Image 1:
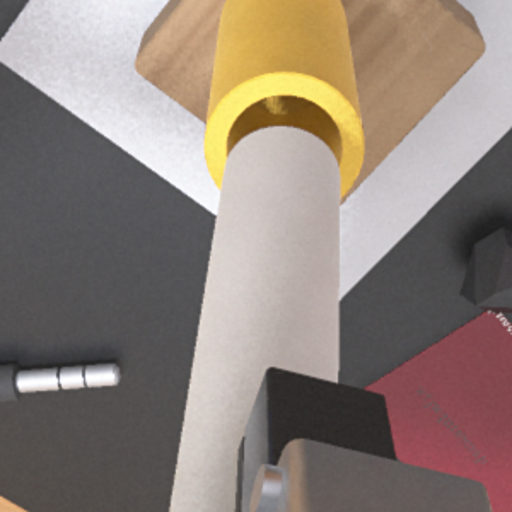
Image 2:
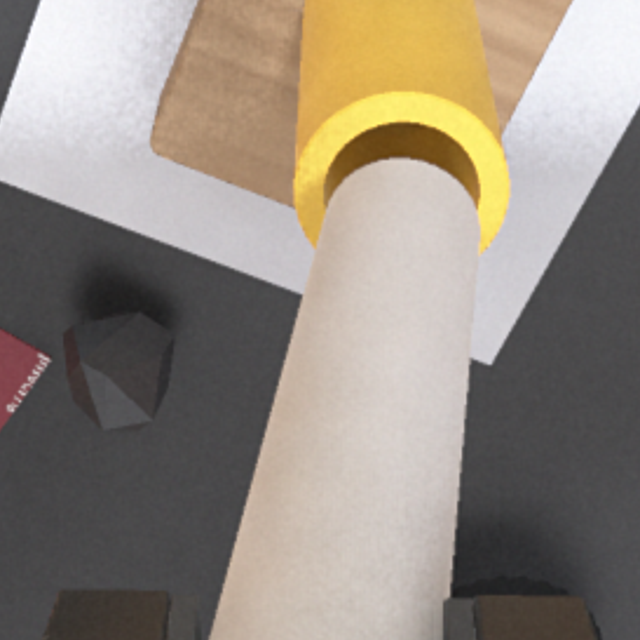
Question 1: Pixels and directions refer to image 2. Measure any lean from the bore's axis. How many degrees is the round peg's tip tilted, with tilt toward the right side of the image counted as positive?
6°
